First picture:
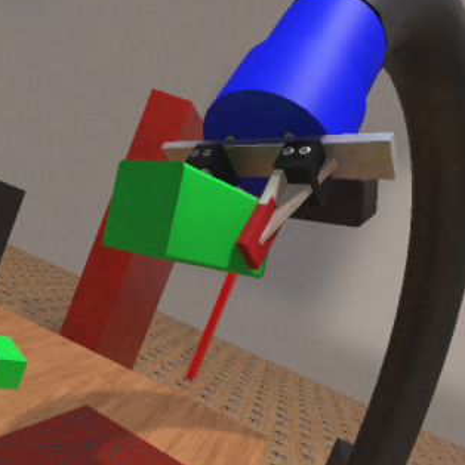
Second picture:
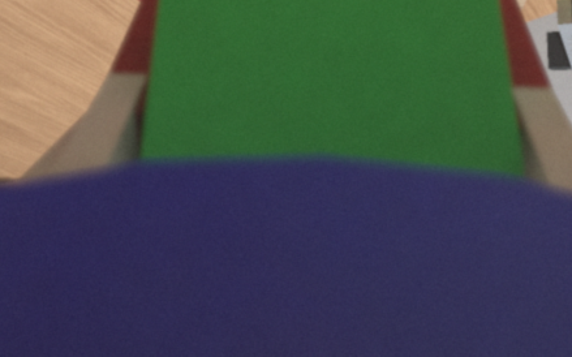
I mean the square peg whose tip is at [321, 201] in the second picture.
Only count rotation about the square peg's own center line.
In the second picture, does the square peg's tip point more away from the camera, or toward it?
away

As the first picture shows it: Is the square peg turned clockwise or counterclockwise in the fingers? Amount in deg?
2 deg clockwise

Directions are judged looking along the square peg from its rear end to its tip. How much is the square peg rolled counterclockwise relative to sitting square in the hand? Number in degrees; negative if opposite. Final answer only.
2
